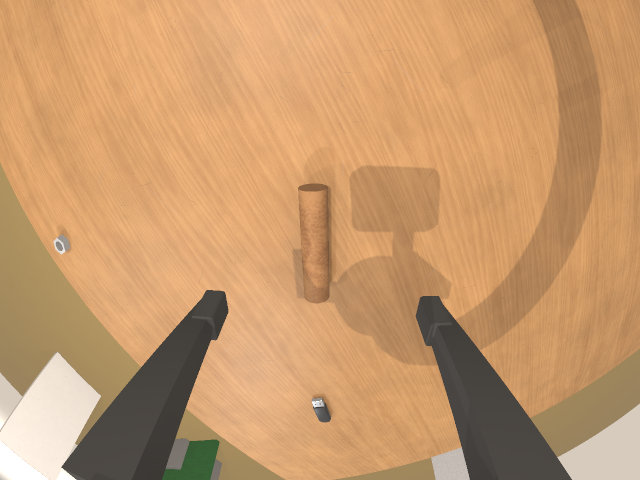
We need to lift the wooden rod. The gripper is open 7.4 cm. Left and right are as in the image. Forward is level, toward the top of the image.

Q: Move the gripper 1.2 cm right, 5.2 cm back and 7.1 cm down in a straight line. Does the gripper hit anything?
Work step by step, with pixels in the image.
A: Path of the gripper's tip: (322, 306) to (342, 302)
Height above the table: 11.2 cm to 4.1 cm
Nothing is in the way.
Answer: No
